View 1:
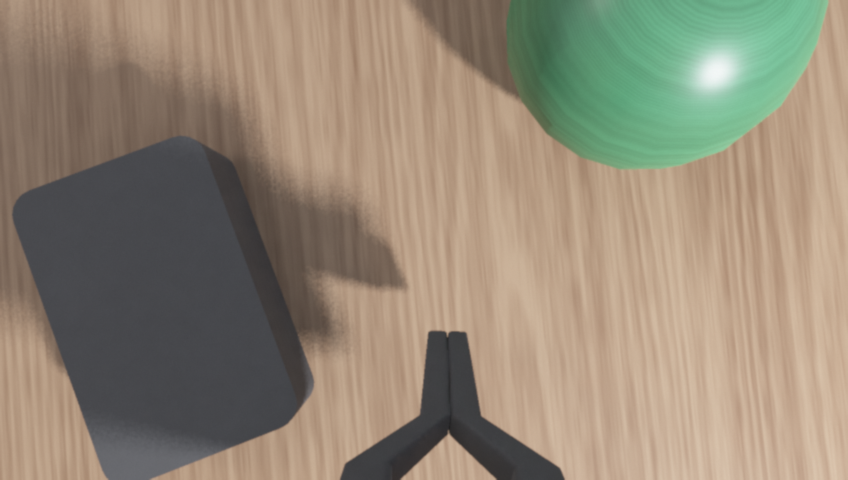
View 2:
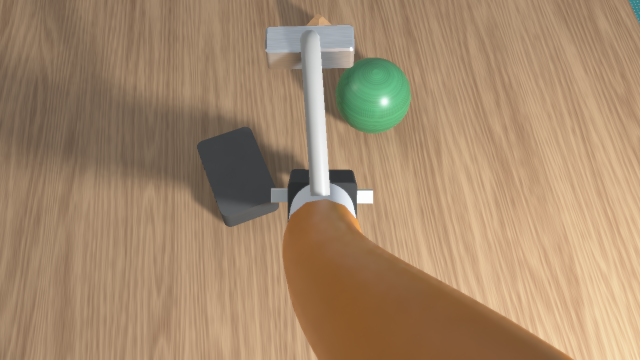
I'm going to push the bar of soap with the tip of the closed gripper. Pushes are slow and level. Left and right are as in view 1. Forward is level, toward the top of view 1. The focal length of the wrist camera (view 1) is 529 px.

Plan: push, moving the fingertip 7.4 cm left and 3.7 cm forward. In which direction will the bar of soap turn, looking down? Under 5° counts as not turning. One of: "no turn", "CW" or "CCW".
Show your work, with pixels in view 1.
The push goes from (446, 343) to (185, 213).
In view 1, it goes mostly left.
The center of mass is at (174, 305). Projected to the push's height, it's at (162, 307).
The push's line passes above the center of mass.
Pushing left, above the center of mass, turns it counterclockwise.
Answer: CCW

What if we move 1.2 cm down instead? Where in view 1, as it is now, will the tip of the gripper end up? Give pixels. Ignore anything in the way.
(443, 337)
